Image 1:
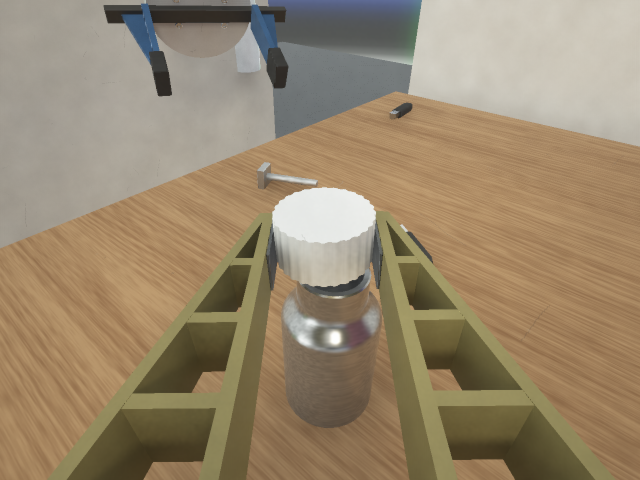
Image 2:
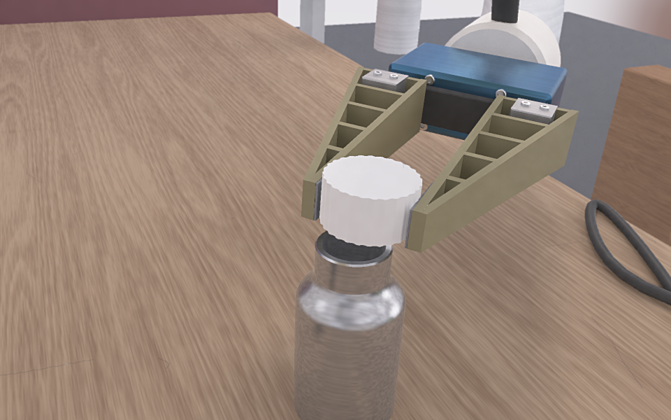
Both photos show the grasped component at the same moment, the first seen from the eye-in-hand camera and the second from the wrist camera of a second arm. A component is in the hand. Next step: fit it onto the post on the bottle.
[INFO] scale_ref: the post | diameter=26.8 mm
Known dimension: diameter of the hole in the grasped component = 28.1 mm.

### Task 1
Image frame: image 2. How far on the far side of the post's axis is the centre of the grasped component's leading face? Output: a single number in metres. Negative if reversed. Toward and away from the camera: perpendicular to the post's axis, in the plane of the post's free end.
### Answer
0.0006
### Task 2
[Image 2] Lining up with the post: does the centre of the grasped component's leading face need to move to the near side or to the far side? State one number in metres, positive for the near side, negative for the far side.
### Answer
0.0006
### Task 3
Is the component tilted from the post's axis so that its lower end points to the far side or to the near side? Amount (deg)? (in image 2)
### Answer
Far side, 1°
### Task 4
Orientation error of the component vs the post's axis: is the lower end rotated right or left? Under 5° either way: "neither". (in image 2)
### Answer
neither
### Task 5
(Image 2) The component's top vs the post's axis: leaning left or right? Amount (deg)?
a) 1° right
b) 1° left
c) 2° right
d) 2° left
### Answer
c
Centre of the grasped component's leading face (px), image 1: x=324, y=254
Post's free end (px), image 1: x=333, y=270
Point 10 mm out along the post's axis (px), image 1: x=334, y=248
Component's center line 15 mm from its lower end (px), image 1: x=323, y=216
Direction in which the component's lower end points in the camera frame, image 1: [0.02, 0.80, 0.59]
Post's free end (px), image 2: x=353, y=244
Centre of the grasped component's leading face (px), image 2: x=367, y=220
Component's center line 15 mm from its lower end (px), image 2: x=371, y=180
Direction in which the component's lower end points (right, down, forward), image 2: [-0.07, 0.87, 0.48]
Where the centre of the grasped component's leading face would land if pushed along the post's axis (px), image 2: x=365, y=244
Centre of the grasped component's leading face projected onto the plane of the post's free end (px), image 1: x=323, y=274
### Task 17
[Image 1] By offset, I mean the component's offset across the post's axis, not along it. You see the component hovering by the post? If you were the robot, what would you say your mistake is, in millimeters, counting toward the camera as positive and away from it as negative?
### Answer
+2.1 mm
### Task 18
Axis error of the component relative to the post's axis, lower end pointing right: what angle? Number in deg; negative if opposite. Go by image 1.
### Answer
2
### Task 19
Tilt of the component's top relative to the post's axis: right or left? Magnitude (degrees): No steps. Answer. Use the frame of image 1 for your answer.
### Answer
Left, 2°
